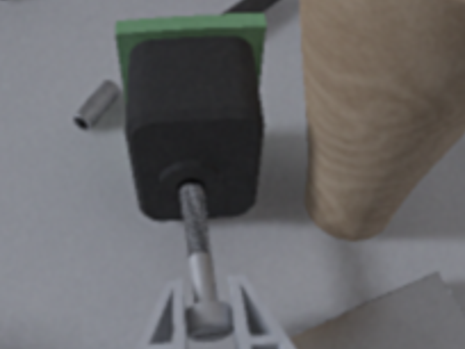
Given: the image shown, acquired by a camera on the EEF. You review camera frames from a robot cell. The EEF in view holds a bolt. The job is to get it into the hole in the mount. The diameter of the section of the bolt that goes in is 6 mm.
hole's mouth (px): [191, 186]
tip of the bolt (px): [191, 190]
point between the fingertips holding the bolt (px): [207, 294]
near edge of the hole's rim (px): [190, 178]
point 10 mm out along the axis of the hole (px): [192, 218]
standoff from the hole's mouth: 1 mm
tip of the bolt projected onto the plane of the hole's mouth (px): [191, 187]
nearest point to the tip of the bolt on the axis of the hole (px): [191, 190]
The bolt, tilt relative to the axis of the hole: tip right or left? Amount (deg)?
left, 3°
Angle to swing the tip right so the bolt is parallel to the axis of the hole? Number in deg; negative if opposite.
+3
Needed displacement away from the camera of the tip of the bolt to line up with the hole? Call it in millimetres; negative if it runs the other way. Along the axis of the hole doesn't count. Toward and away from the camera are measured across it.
0
